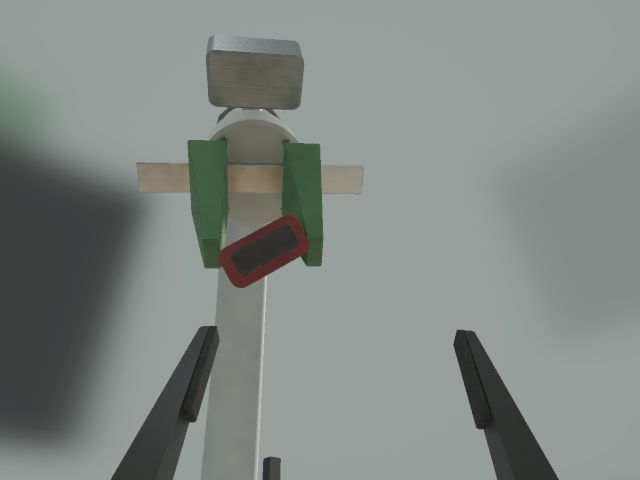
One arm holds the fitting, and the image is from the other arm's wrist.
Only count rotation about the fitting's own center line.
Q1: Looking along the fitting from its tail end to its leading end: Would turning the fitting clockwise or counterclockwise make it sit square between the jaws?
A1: counterclockwise
